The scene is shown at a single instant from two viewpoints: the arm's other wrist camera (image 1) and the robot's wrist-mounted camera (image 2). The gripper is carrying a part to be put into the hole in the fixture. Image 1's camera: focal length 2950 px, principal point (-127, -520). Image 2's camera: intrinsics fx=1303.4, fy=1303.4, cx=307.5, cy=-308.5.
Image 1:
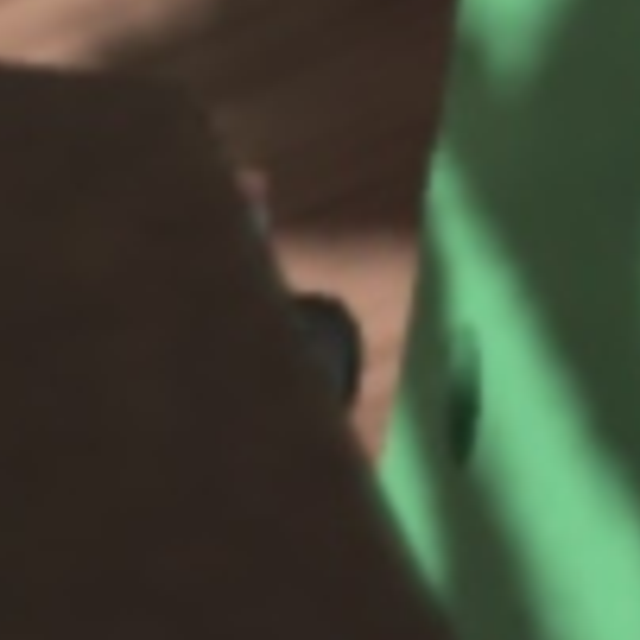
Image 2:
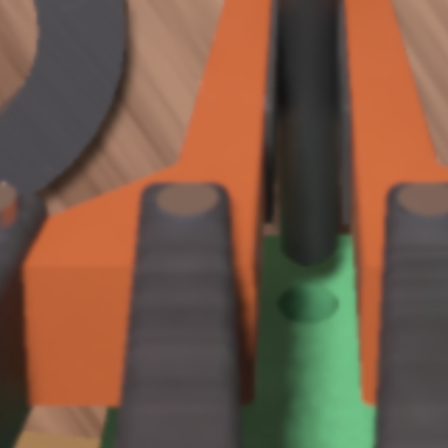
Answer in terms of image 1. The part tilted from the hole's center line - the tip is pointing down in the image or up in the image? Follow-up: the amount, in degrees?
0.0°

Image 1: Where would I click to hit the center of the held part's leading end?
(353, 366)

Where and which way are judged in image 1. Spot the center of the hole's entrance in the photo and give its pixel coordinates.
(463, 395)

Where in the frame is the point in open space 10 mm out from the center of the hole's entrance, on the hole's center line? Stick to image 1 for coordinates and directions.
(252, 370)

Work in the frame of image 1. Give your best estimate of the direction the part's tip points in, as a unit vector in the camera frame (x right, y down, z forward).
[0.99, 0.12, 0.02]

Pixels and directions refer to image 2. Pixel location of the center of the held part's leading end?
(307, 253)

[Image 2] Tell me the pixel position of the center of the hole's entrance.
(308, 303)

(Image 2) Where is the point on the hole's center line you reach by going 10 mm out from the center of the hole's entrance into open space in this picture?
(308, 220)

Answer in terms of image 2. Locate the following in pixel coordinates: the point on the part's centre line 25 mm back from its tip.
(307, 40)

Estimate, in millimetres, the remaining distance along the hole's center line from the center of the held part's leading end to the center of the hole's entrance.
5 mm

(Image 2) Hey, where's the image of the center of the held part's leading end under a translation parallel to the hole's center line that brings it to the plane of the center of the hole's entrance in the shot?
(308, 294)

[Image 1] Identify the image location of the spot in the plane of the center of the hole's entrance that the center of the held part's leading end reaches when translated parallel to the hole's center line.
(456, 379)

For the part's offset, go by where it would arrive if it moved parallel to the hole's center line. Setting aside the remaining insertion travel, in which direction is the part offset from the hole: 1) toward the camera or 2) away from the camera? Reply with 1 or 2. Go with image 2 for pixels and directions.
2

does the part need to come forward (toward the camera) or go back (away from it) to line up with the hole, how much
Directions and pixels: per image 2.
forward, 2 mm
